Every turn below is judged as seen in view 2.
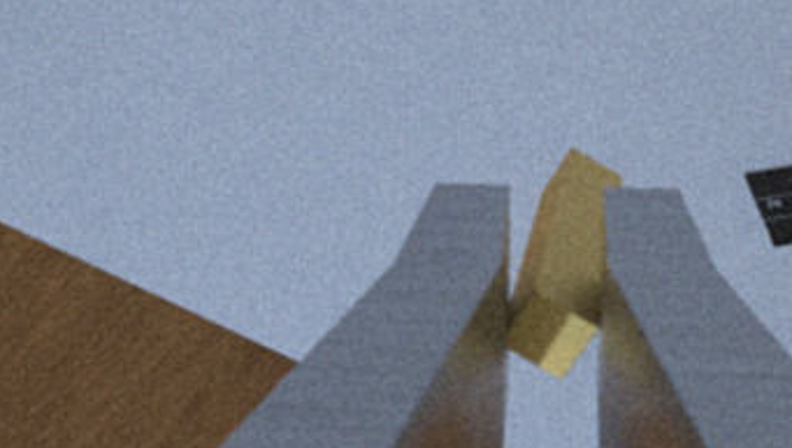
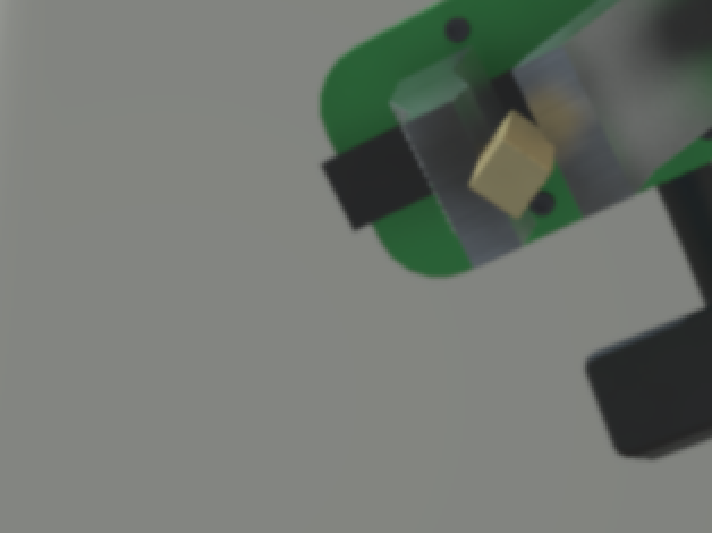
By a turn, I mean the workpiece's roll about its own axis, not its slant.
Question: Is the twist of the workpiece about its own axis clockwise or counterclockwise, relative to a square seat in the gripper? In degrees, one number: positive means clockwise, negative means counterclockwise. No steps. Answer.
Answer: -29.2

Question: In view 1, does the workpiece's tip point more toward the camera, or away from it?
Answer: away
